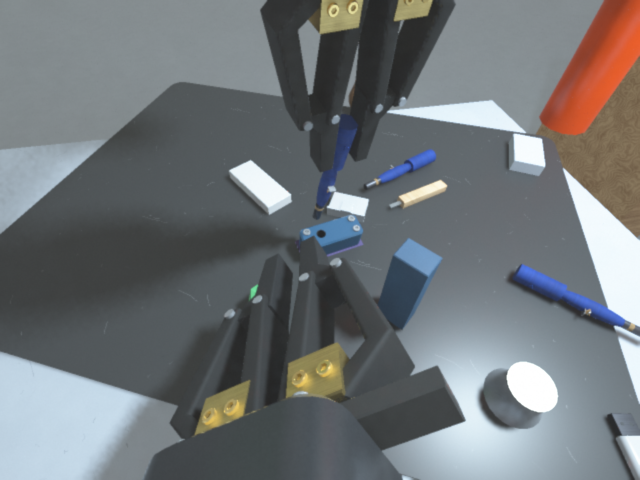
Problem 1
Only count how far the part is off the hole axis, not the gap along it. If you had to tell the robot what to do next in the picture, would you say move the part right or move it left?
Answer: I'd say move it right.
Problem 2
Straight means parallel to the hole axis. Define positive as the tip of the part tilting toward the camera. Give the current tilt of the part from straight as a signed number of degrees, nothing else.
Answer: 3.4
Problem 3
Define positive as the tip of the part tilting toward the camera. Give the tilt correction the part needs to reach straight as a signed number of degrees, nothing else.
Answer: -3.4
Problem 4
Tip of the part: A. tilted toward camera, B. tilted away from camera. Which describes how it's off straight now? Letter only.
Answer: A
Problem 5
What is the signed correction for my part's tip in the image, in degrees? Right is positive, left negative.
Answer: 7.2°
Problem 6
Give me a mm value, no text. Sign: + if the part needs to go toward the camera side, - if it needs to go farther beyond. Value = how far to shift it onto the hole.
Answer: 9.6
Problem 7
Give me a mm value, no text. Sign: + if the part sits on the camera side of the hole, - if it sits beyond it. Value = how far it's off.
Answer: -9.6
